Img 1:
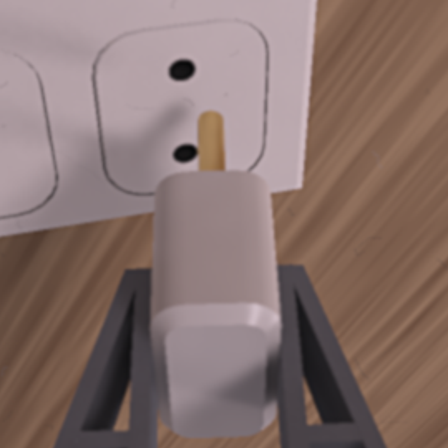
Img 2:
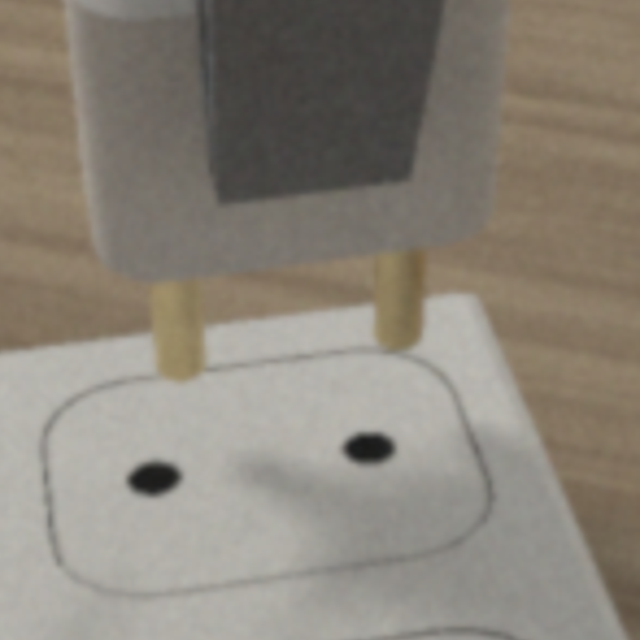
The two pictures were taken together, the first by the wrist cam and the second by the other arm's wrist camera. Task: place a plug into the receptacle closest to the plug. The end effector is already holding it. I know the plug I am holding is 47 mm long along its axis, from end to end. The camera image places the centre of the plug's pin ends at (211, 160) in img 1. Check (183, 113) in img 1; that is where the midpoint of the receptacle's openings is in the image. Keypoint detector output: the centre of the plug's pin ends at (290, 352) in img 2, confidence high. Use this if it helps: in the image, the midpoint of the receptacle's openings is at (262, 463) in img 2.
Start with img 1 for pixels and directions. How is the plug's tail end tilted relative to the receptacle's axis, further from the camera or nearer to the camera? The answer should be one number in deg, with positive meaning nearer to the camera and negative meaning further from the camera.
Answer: 2
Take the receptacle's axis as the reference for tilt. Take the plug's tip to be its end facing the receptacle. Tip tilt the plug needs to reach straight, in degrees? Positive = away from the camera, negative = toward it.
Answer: -2°
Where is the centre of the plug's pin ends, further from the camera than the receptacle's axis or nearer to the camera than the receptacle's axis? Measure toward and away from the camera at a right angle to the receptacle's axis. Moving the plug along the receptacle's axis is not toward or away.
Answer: Further
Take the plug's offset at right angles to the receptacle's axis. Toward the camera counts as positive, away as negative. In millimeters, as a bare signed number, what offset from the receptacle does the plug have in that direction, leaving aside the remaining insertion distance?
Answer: -3.9
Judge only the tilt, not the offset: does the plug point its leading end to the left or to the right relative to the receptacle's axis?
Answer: Right
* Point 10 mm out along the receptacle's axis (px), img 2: (256, 371)
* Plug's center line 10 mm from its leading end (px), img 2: (289, 270)
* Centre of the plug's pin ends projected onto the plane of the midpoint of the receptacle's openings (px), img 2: (295, 437)
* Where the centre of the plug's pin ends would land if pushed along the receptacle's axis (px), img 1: (200, 125)
